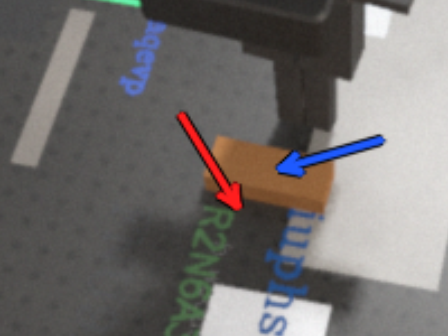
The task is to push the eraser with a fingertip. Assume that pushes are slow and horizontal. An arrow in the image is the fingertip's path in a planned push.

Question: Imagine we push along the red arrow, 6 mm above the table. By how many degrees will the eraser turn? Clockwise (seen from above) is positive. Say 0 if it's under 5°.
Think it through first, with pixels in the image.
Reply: The push goes from [181, 115] to [237, 205].
In the image, it goes mostly down.
The center of mass is at [270, 175].
The push's line passes left of the center of mass.
Pushing down, left of the center of mass, turns it counterclockwise.
Answer: -44
